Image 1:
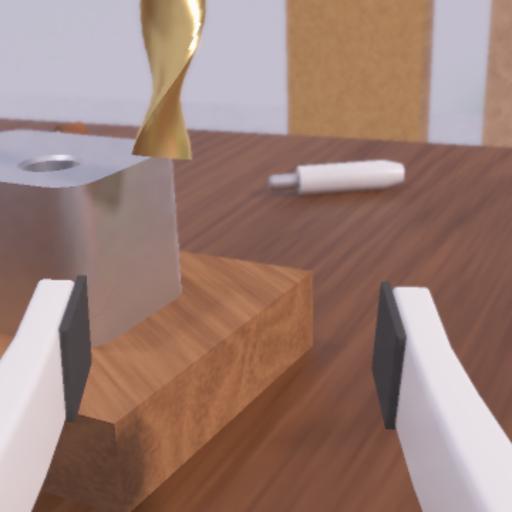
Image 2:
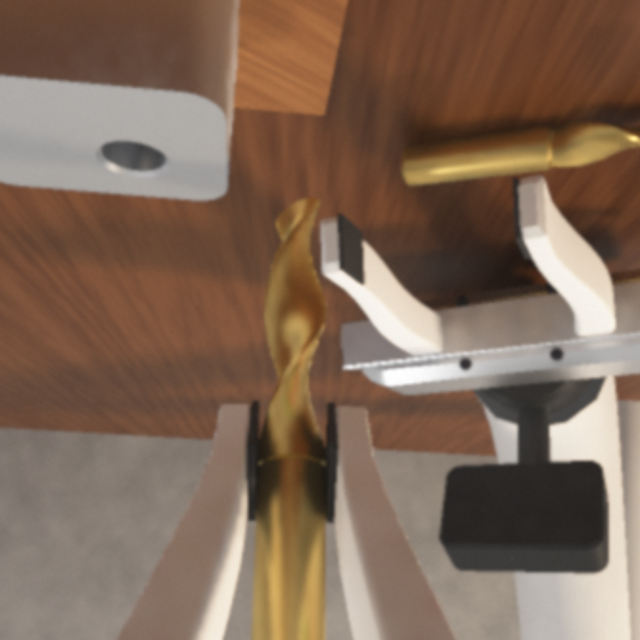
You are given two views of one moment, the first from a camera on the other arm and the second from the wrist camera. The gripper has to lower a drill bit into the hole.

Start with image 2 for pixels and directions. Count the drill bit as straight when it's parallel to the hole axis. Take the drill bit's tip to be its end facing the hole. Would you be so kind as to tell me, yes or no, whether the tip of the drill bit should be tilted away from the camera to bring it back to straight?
No
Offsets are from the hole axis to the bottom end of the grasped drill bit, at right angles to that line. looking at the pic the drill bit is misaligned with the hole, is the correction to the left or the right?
to the left
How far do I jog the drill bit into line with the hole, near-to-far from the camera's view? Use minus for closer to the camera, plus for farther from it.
-3.7 mm
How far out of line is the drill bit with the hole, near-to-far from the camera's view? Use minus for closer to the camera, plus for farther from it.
+3.7 mm
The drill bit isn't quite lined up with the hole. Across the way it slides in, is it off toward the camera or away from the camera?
away
